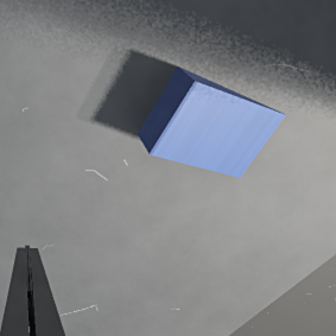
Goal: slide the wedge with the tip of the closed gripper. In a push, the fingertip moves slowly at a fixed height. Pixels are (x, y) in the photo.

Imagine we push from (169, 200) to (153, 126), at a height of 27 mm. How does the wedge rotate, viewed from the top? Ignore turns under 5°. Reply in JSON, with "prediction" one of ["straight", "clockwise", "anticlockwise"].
{"prediction": "clockwise"}
